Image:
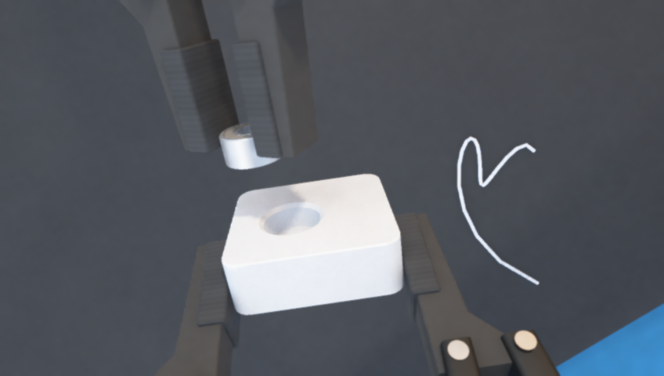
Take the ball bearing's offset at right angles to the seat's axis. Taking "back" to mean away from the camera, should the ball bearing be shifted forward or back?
forward
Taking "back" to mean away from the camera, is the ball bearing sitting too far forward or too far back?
too far back
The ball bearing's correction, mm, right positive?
6.5 mm
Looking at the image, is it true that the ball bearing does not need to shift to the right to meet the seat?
No
